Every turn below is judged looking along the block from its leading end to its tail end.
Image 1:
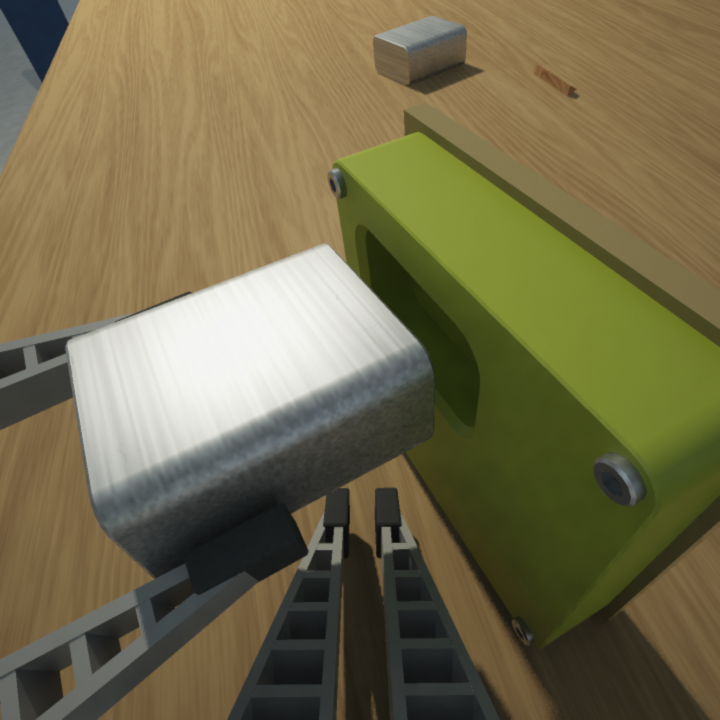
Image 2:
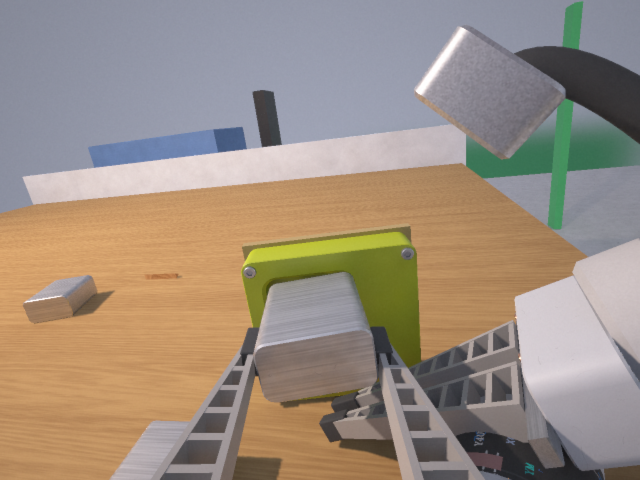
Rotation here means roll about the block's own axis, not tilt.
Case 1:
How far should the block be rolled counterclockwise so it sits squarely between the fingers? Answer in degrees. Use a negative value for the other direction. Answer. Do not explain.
10
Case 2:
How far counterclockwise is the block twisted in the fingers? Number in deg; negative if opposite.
-10
